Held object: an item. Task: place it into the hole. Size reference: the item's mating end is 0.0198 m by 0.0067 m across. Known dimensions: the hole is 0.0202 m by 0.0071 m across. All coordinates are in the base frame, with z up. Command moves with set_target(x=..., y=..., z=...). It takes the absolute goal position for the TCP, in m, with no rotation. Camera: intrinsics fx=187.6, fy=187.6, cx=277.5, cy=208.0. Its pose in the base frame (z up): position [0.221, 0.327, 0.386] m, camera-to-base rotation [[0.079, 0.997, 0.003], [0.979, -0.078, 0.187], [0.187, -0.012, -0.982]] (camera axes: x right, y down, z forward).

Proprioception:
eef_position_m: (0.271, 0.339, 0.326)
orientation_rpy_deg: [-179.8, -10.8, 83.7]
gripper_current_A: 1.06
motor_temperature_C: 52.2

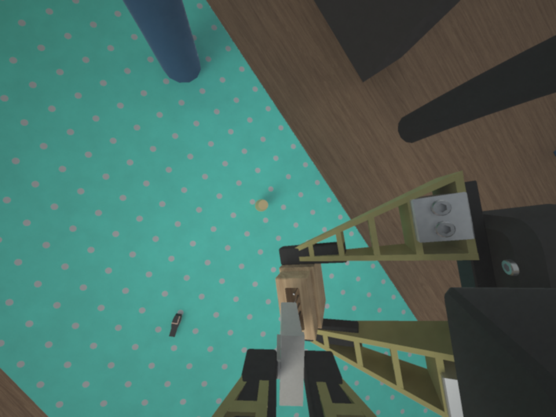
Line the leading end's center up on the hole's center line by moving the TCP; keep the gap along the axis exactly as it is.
set_target(x=0.269, y=0.340, z=0.326)
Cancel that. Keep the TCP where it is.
set_target(x=0.271, y=0.339, z=0.326)
